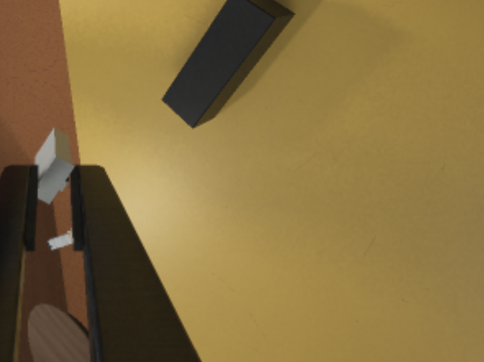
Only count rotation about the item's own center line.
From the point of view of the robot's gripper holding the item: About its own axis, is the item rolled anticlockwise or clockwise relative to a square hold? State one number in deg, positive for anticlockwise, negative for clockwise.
-31

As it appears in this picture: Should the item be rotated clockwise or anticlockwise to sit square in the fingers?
anticlockwise

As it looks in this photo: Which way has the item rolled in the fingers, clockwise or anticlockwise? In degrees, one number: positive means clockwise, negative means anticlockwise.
31

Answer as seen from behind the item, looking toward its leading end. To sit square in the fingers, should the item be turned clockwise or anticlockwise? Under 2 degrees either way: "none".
anticlockwise
